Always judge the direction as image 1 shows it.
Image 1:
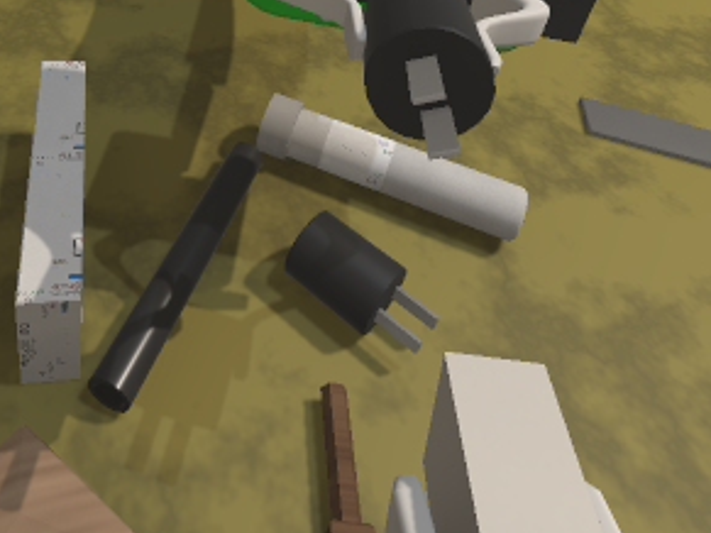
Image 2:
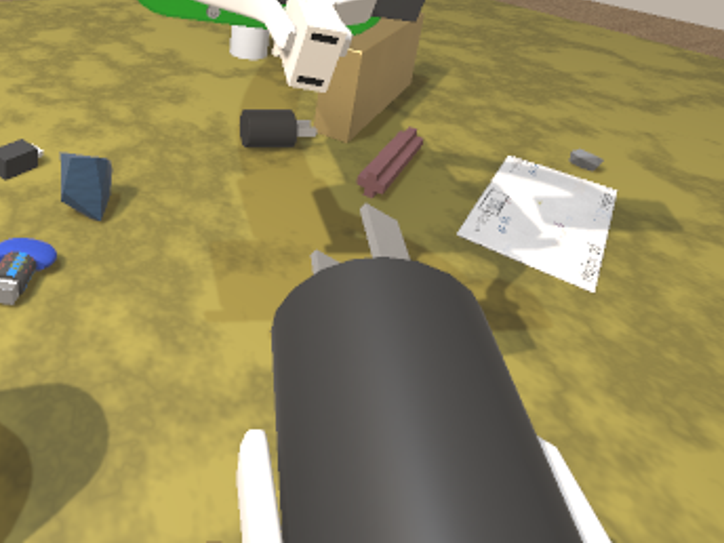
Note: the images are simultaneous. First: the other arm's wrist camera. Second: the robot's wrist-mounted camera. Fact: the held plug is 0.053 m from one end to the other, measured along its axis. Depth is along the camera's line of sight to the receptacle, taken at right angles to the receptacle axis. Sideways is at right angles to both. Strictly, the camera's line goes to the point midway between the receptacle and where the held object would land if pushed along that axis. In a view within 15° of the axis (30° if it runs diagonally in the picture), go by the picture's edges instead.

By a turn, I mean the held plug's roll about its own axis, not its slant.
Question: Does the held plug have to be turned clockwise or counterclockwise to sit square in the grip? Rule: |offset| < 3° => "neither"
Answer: Clockwise
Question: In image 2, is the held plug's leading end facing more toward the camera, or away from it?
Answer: Away
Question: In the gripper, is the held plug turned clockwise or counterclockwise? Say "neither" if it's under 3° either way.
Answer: Counterclockwise
